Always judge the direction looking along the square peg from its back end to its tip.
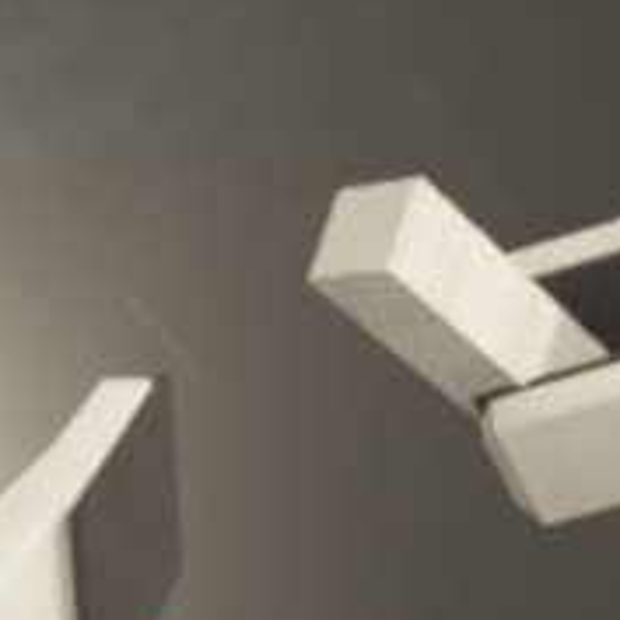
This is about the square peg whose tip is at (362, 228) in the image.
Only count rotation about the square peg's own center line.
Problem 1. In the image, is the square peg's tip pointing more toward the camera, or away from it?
Toward
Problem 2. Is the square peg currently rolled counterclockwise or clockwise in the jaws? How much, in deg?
25.8 degrees counterclockwise
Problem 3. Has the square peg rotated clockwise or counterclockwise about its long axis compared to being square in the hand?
Counterclockwise
